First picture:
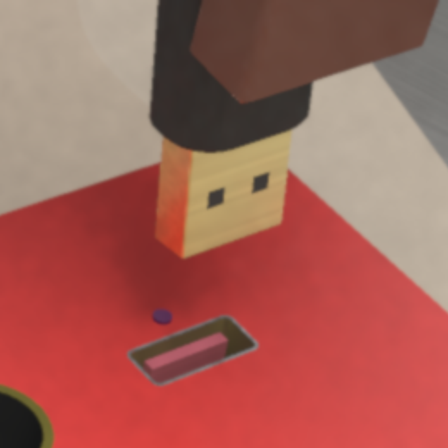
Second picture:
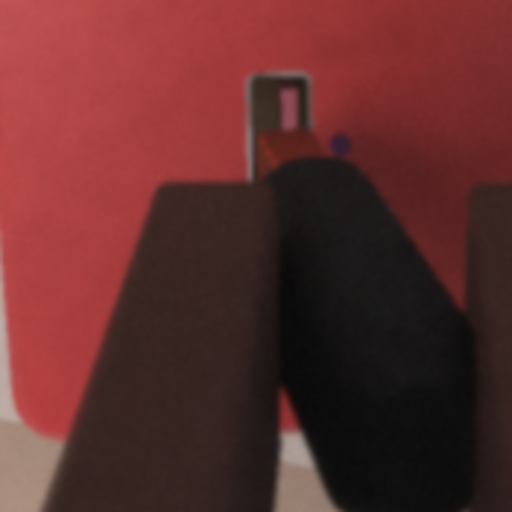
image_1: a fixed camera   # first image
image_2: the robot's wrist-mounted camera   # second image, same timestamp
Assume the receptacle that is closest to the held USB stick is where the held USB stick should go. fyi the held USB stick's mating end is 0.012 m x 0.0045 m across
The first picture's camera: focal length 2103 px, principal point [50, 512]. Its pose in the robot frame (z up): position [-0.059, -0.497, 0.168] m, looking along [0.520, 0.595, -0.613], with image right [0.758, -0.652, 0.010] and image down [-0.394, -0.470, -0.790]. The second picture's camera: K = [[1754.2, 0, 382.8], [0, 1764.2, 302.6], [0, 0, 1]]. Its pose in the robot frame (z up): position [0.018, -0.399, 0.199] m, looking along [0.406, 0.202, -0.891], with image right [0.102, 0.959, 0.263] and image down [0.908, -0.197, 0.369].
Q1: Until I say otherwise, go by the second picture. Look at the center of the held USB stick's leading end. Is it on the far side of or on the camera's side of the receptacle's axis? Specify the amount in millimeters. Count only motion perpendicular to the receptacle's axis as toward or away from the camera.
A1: 0 mm
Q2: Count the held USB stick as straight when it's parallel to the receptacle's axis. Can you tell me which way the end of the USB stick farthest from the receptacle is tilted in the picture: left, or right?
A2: Right
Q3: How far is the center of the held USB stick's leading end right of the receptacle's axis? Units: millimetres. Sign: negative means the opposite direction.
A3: 0
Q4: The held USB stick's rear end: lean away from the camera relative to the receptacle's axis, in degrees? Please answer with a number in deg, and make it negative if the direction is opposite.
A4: 0.8
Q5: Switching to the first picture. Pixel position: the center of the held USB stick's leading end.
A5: [218, 231]
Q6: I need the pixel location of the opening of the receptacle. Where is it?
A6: [193, 350]
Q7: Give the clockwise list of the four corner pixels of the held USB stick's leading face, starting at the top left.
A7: [153, 238], [252, 203], [282, 225], [182, 260]
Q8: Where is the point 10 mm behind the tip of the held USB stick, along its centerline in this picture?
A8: [227, 138]
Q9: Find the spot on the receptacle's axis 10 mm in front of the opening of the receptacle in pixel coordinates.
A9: [209, 273]
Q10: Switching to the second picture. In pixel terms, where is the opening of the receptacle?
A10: [280, 145]
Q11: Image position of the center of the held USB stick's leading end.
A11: [284, 199]
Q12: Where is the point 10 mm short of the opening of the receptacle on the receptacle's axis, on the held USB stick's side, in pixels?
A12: [284, 181]
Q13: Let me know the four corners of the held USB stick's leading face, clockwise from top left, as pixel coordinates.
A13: [255, 130], [311, 126], [312, 267], [258, 271]
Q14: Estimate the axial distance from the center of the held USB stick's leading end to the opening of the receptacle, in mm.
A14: 15 mm
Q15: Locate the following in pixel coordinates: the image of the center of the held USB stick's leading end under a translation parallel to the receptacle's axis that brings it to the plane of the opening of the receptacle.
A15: [277, 143]
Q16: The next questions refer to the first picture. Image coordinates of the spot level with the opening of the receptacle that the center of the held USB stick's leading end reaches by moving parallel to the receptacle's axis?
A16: [192, 351]
